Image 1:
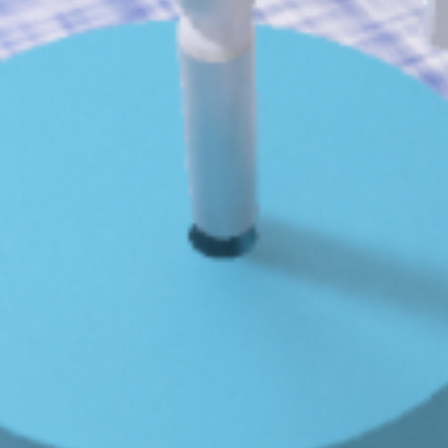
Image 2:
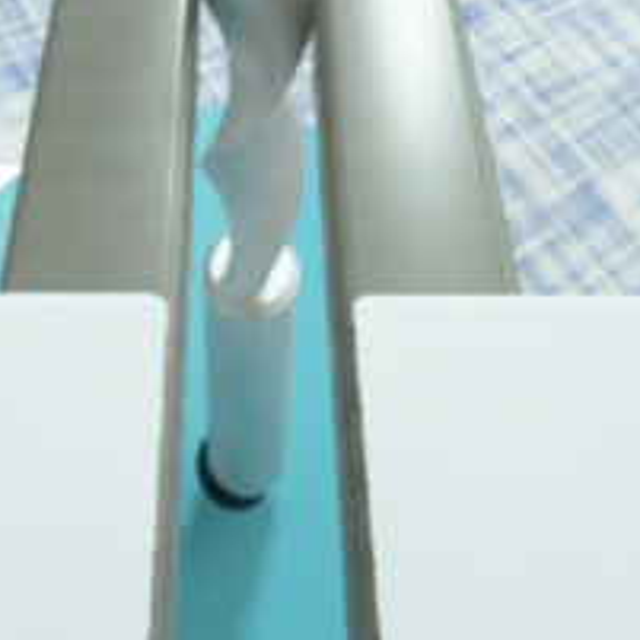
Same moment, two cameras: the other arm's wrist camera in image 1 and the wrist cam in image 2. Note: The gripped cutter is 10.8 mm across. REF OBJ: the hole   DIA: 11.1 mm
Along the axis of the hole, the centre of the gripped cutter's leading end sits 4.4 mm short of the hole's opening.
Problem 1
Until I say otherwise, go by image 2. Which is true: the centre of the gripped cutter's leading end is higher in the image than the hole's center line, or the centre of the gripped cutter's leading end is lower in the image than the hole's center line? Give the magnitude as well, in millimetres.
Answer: lower, 0.2 mm

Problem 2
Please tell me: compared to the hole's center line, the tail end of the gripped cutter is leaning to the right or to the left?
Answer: left

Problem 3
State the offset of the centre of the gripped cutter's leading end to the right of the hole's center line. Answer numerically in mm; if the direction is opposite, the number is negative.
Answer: 0.7
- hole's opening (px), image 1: (222, 235)
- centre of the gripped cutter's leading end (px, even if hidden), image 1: (224, 213)
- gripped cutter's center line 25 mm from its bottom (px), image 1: (220, 123)
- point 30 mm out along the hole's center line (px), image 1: (224, 90)
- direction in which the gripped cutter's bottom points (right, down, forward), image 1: [0.07, 0.52, 0.85]
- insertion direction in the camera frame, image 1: [0.02, 0.72, 0.69]
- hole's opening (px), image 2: (234, 466)
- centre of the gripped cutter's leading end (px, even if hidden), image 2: (247, 455)
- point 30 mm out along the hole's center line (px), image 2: (297, 366)
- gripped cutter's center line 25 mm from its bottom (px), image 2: (249, 367)
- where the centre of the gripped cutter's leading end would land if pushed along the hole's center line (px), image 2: (239, 468)
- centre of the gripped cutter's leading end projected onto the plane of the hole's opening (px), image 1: (224, 232)
